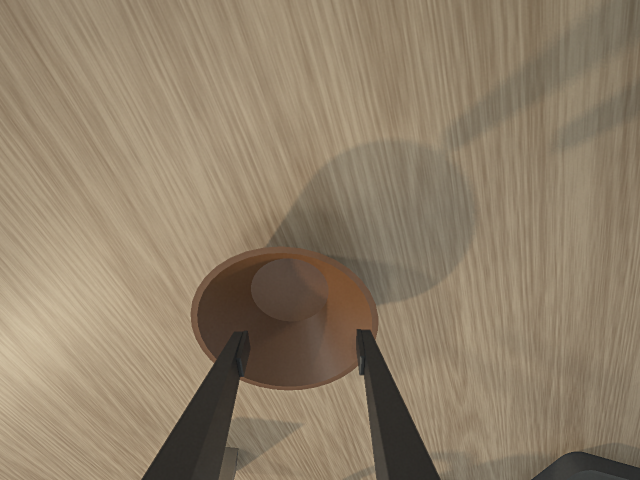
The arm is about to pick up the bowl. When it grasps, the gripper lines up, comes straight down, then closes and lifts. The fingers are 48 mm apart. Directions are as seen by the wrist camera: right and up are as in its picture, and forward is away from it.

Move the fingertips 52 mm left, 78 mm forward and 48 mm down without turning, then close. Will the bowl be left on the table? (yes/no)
yes
